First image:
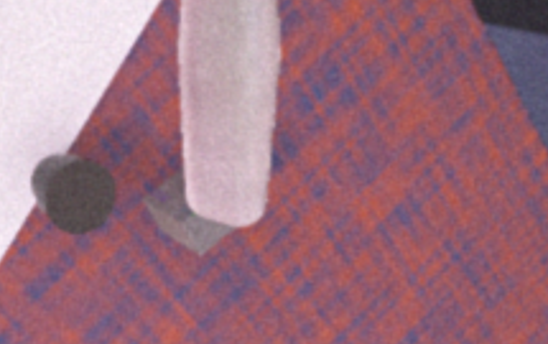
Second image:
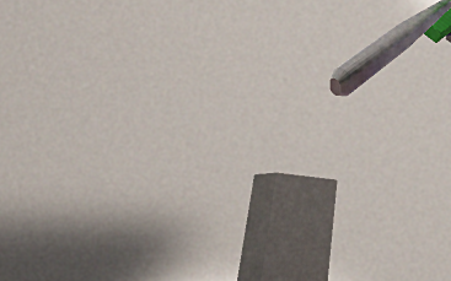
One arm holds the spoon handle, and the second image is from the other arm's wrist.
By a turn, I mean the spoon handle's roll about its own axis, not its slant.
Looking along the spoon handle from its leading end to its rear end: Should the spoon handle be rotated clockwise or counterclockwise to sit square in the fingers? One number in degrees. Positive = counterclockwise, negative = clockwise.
-19.1
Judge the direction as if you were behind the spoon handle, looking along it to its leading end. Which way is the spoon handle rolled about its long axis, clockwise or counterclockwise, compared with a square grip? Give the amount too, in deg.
Clockwise, 19.1 degrees
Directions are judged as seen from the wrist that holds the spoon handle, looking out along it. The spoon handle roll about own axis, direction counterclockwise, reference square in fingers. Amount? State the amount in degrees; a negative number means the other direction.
-19.1
